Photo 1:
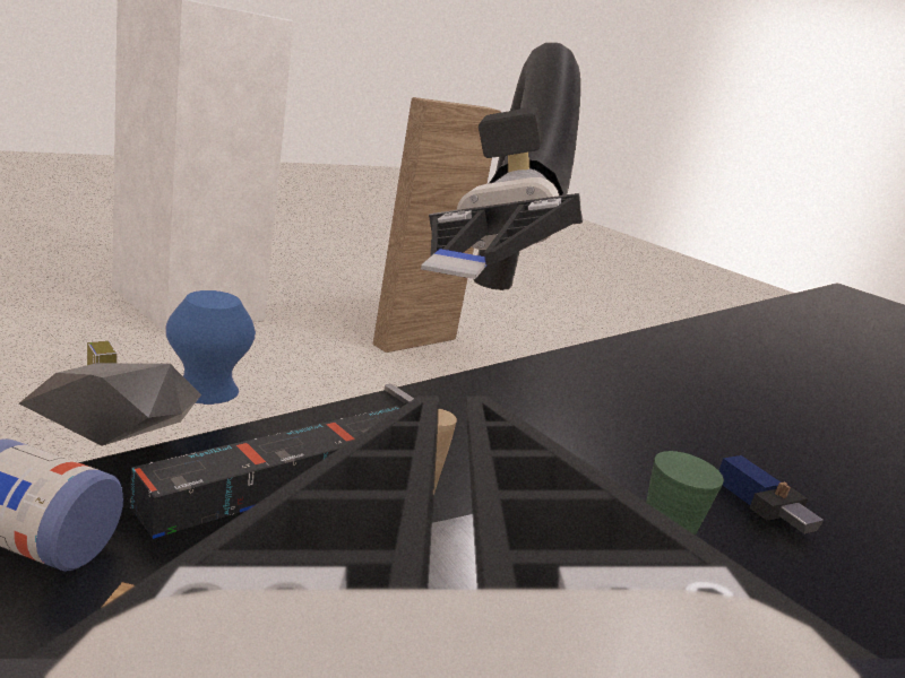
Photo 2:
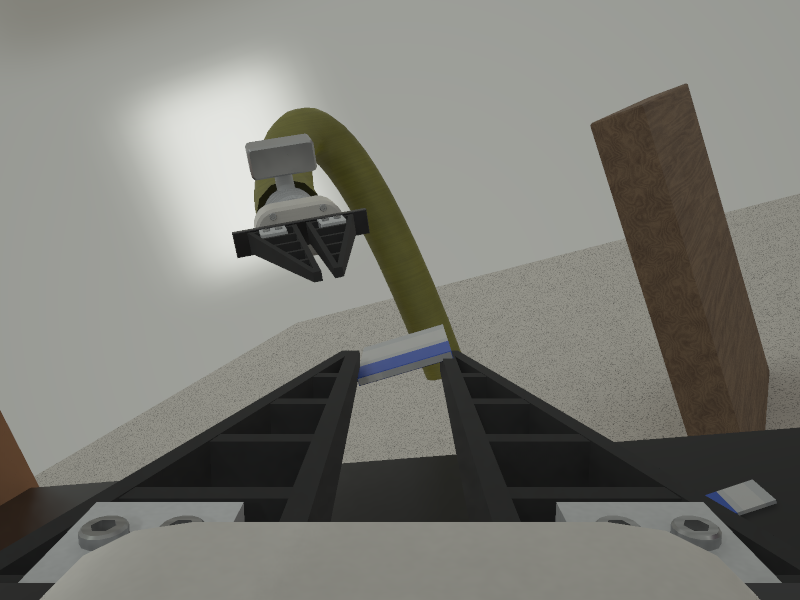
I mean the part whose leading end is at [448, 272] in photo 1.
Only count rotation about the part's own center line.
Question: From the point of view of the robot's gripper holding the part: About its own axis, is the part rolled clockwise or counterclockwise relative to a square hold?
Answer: counterclockwise
